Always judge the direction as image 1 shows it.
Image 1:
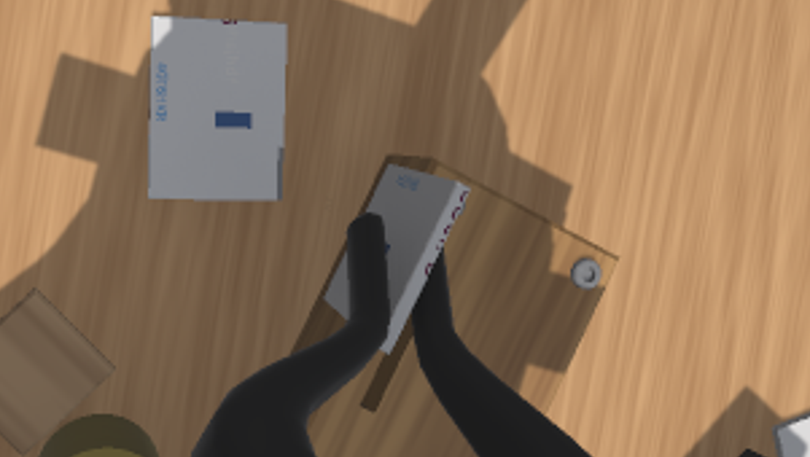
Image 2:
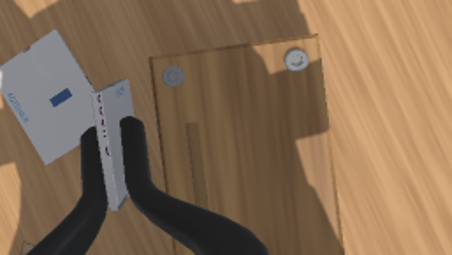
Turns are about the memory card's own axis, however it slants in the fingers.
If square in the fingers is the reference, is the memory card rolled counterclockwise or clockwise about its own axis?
clockwise

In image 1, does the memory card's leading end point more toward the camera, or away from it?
away
